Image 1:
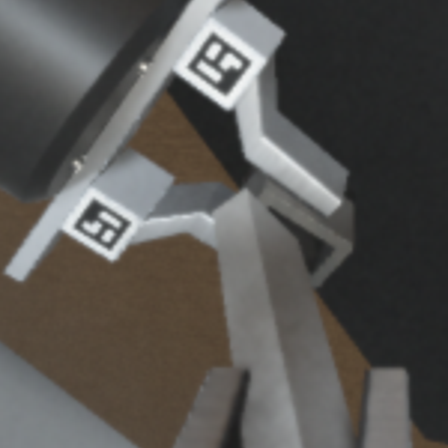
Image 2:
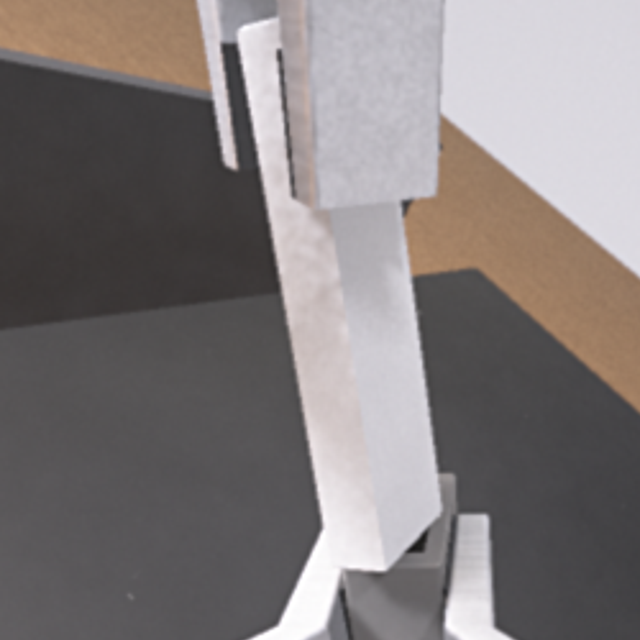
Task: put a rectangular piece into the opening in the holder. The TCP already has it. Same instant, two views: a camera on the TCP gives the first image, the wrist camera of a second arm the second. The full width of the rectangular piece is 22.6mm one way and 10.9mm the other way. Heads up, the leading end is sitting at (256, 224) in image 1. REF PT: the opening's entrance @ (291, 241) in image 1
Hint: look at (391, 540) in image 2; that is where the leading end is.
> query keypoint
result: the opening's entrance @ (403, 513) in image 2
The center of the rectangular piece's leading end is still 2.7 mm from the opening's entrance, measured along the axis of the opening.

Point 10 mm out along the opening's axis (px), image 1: (289, 262)
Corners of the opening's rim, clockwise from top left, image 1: (268, 206), (336, 249), (313, 274), (245, 234)
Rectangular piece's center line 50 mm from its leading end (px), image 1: (284, 353)
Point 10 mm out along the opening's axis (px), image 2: (400, 473)
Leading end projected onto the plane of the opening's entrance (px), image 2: (392, 551)
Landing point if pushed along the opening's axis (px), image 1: (257, 219)
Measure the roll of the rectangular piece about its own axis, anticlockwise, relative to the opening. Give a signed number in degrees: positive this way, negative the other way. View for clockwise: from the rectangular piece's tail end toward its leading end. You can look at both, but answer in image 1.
-18
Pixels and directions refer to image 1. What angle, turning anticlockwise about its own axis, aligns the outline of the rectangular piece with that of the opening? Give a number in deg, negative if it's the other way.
18
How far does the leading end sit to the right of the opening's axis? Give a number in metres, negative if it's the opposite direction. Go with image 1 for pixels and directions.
-0.010
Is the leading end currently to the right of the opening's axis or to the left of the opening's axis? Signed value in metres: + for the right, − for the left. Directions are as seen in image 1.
-0.010
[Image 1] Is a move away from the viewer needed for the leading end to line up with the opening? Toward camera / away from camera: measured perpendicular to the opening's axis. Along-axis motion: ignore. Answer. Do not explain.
Yes
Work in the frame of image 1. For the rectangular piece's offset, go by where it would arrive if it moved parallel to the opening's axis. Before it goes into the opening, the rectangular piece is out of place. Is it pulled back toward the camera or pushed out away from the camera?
Pulled back
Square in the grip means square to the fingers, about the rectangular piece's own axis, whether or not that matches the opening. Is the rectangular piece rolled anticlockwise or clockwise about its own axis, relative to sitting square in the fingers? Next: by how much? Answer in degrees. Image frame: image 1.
Anticlockwise, 31°
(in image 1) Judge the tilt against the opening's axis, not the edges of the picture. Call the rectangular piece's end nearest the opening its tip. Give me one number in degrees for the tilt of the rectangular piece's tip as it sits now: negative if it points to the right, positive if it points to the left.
+13°
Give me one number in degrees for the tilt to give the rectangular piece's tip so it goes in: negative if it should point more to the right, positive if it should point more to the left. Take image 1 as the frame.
-13°
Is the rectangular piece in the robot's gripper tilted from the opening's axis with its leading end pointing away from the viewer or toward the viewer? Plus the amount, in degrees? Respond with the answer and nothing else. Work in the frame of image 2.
Toward, 13°
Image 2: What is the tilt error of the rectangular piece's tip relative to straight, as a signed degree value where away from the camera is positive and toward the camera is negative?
-13°
